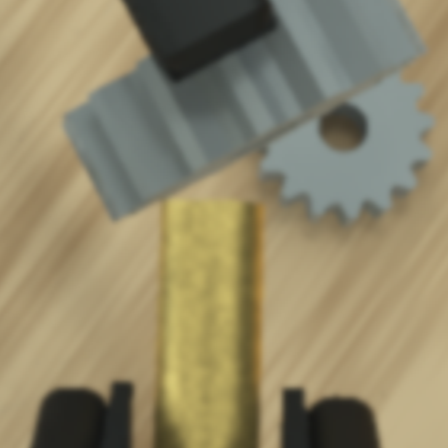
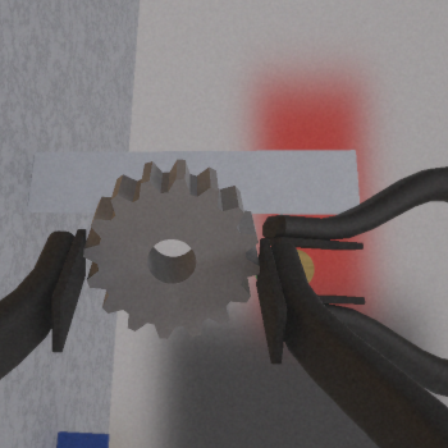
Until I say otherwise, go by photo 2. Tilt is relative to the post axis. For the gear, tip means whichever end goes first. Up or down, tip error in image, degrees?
Up 30.2°
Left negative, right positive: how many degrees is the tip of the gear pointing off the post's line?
-2.1°
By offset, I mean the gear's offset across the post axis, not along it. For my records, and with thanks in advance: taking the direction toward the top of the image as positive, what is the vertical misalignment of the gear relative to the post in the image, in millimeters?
+8 mm
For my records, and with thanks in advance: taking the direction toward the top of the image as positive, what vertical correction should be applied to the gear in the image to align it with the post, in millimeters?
-8 mm
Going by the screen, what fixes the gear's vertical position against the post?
Bring it lower
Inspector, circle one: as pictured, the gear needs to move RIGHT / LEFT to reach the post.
Right
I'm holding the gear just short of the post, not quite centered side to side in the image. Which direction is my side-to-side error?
Leftward.
